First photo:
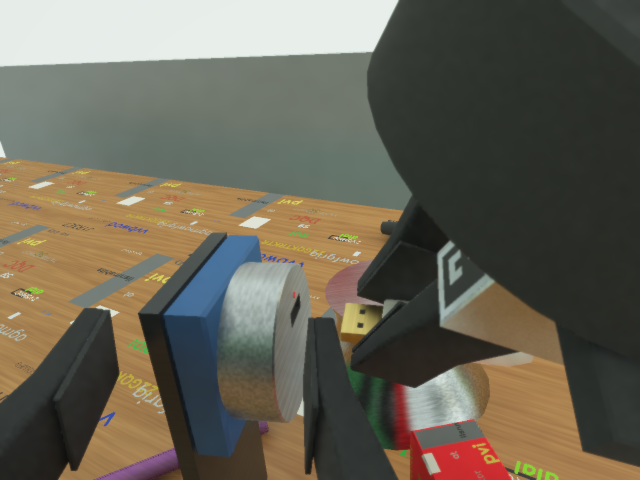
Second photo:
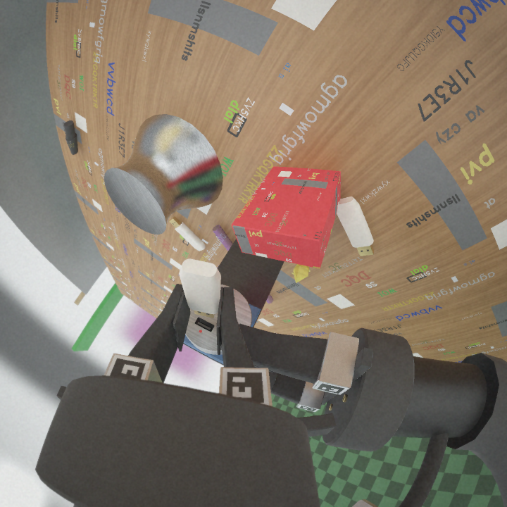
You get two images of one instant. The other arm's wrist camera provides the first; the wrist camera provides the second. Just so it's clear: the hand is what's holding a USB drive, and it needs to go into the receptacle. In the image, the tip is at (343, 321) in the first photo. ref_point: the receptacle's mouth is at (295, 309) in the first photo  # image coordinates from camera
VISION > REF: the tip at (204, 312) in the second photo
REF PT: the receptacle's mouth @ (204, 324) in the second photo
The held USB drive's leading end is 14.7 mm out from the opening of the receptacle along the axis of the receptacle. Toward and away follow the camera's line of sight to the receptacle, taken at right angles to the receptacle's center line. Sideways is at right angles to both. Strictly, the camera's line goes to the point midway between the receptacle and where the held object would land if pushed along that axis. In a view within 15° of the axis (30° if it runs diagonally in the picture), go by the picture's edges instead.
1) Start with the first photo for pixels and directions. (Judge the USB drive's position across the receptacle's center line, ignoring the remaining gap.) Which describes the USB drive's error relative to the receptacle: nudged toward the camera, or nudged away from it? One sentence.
It's nudged away from the camera.
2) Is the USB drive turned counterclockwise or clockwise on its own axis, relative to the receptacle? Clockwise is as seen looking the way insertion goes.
Counterclockwise
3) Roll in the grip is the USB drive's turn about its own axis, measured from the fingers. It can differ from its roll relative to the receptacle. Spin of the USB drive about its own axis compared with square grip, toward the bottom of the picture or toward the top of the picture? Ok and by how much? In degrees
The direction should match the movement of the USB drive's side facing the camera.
8° up
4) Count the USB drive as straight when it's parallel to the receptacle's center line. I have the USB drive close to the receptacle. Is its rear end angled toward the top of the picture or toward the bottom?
Bottom
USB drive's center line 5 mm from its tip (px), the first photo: (359, 323)
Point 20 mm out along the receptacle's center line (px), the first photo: (359, 312)
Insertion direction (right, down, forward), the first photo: [-0.98, -0.01, 0.19]
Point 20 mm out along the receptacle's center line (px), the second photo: (201, 315)
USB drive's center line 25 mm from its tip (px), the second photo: (202, 296)
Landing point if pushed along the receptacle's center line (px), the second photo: (207, 319)
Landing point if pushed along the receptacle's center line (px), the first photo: (296, 319)
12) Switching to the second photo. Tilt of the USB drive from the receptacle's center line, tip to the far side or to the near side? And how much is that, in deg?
1° to the near side
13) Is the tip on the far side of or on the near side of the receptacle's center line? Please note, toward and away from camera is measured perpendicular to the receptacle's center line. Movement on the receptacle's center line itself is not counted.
Far side
